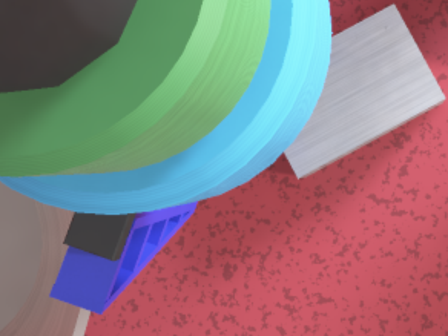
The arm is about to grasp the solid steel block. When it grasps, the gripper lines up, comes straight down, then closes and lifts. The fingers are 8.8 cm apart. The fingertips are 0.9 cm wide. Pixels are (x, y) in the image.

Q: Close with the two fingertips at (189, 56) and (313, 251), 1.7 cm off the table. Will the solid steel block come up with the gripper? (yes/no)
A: no
